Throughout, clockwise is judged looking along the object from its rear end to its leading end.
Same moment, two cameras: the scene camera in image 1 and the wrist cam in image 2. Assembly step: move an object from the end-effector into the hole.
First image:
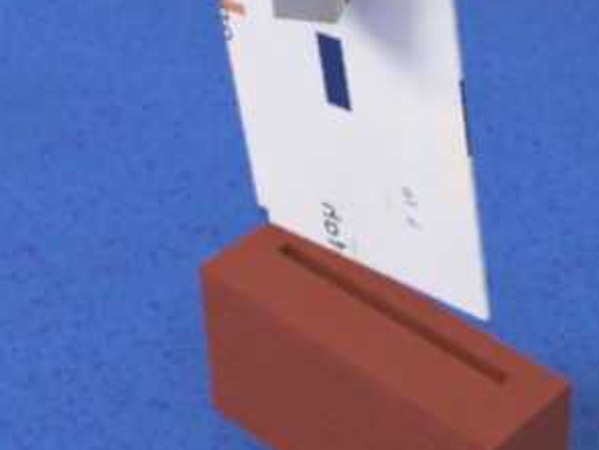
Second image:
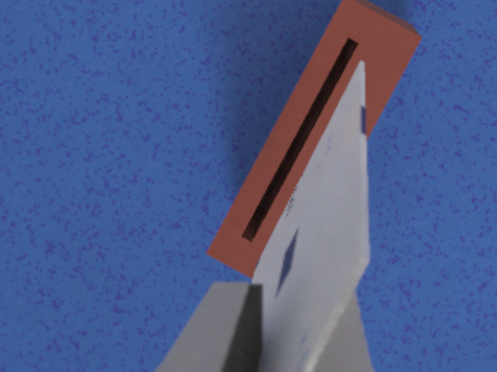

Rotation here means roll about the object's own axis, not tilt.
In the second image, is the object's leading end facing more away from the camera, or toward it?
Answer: away

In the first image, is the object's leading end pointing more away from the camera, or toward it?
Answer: away

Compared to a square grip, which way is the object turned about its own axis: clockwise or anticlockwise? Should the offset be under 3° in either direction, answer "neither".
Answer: clockwise
